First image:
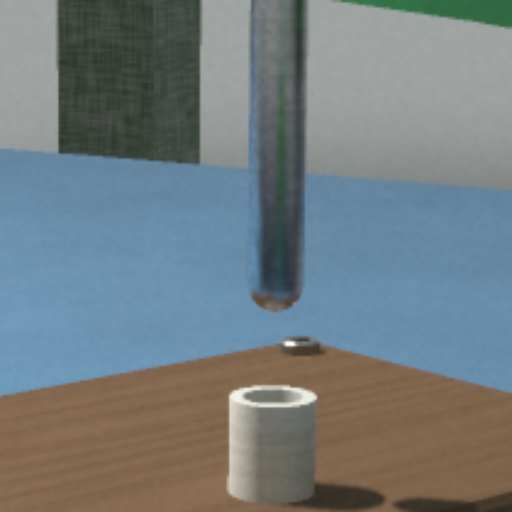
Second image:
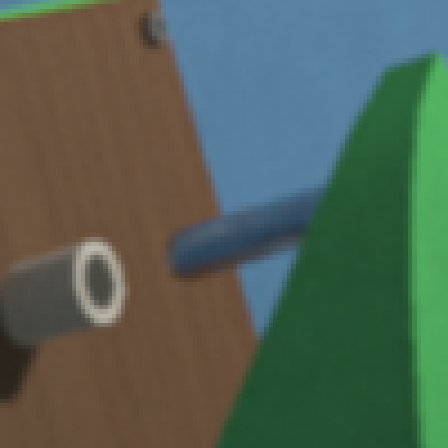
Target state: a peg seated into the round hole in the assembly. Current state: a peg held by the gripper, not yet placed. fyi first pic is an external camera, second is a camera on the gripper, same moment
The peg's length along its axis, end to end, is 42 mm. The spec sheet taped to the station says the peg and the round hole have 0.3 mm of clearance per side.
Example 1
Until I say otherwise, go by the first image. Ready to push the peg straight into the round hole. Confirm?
Yes. It's lined up and straight, so push it straight in.
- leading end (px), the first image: [275, 310]
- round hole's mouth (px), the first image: [272, 396]
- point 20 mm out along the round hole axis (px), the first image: [275, 188]
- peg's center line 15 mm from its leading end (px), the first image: [277, 151]
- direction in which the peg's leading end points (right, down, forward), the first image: [-0.01, 0.96, 0.26]
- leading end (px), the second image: [167, 260]
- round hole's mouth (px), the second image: [99, 281]
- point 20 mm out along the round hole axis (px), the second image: [265, 229]
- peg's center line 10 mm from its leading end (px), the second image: [251, 234]
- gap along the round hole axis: 8.4 mm
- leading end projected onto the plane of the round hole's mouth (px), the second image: [99, 282]
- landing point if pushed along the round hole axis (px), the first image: [273, 396]
